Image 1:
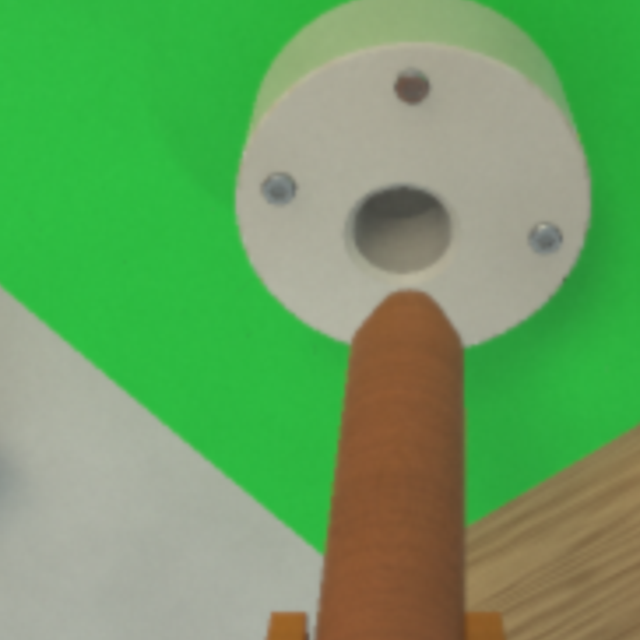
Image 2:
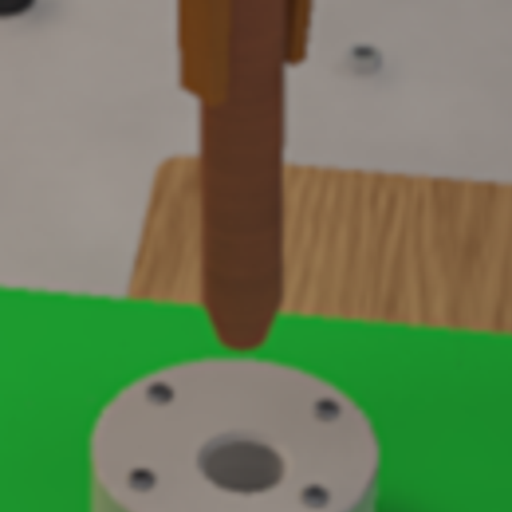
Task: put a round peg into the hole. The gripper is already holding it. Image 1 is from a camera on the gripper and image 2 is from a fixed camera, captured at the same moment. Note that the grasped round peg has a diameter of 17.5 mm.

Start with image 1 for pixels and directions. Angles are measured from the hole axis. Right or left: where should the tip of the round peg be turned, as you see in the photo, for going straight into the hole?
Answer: left
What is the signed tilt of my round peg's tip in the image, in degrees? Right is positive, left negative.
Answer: 3°
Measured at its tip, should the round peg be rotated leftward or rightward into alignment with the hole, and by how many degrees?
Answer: Leftward, 3°
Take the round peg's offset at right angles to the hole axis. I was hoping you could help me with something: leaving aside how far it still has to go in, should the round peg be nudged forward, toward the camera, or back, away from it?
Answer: back
